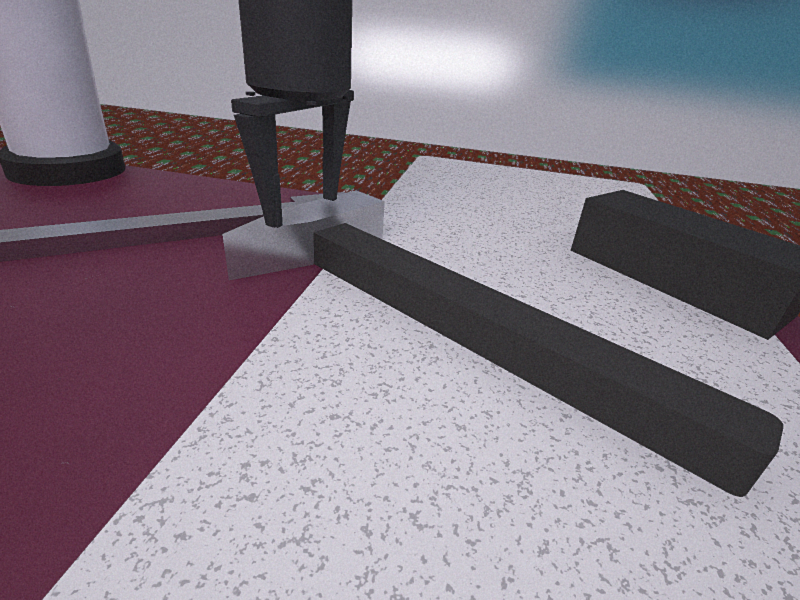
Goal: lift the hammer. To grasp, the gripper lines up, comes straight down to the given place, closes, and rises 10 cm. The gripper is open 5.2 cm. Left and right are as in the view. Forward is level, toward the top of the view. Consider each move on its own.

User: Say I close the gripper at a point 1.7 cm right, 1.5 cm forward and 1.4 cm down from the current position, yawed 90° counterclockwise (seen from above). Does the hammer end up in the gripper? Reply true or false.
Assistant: true

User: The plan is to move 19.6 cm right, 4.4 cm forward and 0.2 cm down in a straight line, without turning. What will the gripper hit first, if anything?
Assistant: Nothing

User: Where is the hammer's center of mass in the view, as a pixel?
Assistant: (335, 238)

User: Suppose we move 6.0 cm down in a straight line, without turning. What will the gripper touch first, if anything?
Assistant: The hammer

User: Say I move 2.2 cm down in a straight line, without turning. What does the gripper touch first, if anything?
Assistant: The hammer
